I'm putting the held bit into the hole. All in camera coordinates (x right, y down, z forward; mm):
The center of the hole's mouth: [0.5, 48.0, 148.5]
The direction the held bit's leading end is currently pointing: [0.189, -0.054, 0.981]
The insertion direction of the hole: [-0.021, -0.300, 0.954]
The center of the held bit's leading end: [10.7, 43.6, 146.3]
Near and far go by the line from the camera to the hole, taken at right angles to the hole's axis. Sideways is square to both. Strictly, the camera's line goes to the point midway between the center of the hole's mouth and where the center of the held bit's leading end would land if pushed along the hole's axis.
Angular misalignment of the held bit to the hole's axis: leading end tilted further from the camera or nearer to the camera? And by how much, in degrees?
further, 15°

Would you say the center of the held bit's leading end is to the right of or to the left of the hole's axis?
right

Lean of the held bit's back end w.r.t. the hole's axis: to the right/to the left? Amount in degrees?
left, 11°

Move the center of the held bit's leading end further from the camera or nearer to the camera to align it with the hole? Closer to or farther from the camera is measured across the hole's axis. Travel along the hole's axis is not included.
further
